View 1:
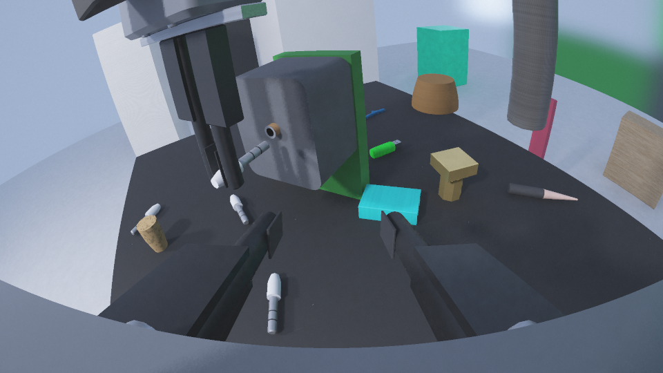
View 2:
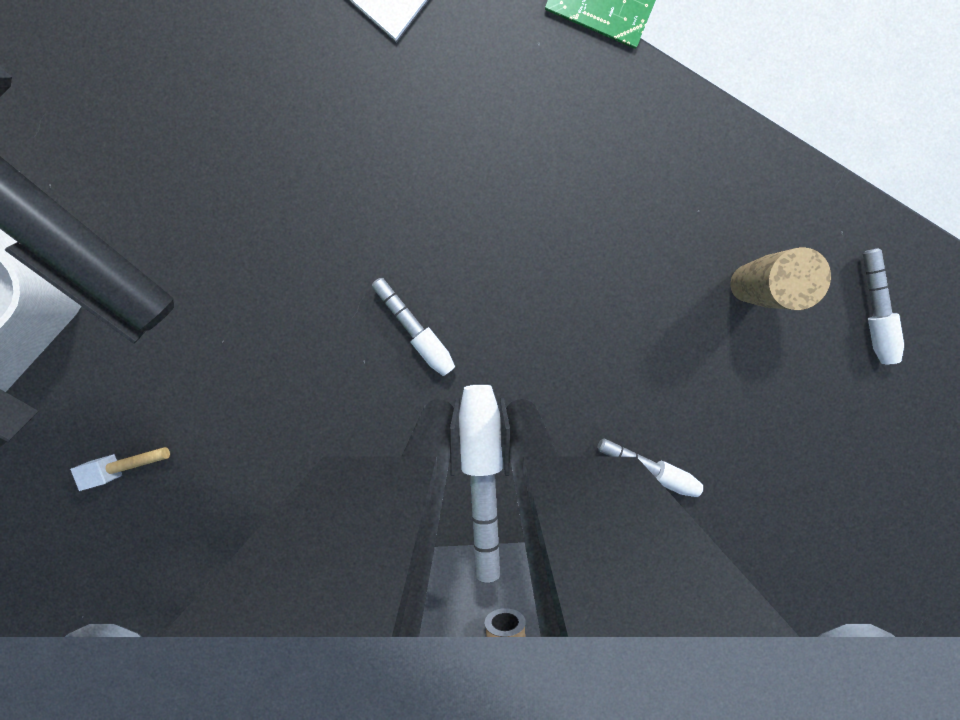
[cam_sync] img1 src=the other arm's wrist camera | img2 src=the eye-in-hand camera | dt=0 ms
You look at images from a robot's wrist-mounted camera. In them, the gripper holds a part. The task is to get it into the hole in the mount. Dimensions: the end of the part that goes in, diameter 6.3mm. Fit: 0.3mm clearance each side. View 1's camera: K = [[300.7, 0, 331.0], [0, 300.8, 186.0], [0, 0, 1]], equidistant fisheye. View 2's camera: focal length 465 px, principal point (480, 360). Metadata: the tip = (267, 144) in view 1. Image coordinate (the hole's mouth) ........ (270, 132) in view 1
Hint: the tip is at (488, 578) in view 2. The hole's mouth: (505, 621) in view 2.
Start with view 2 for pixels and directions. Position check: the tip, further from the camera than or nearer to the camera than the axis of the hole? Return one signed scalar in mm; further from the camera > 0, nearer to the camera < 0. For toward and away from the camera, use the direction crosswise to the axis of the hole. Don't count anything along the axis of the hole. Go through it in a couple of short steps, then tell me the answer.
View 2: tip at (488, 578), hole at (505, 621)
View 1: tip at (267, 144), hole at (270, 132)
Let g be the gap along the axis, d the offset away from view 2's camera, and s the offset to the right in view 2
s ≈ -3.8 mm
In view 2 it looks 10.0 mm out along the axis: 0.81 g + 0.59 d + 0.01 s = 10.0
In view 1 it looks 5.8 mm across the axis (down is positive): 0.86 d - 0.51 s = 5.8
Solving: g = 9.1 mm, d = 4.5 mm
Answer: +4.5
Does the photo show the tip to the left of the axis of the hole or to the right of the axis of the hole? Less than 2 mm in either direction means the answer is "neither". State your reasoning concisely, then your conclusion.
Tip at (488, 578), hole at (505, 621)
Gap along the axis ≈ 9.2 mm
Pushed straight in, it lands at (490, 611)
Its miss has a component of 14.5 px to the left
Scale that way ≈ 3.85 px/mm
Offset = 14.5 / 3.85 = 3.8 mm
Answer: Left
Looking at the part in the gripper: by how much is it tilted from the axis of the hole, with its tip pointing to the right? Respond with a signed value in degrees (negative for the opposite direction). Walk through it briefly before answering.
Tip at (488, 578)
50 mm back along its center line: (477, 391)
If it were straight, that would be at (477, 391)
The difference has a component of 0.0 px to the right
At about 4.01 px/mm, that's 0.0 / 4.01 = 0.0 mm
Its tail end leans asin(0.0 / 50) = 0° that way
Answer: 0
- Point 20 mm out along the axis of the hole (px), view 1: (251, 145)
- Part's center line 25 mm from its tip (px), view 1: (242, 162)
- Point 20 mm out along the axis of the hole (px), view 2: (501, 547)
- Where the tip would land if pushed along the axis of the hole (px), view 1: (275, 138)
